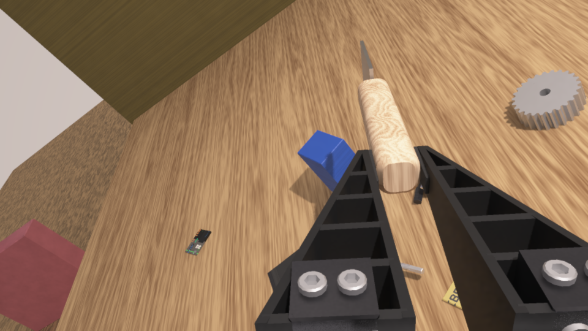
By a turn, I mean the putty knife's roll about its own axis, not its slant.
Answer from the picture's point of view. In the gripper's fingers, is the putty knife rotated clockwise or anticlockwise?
Anticlockwise
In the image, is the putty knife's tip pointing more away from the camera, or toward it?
Away
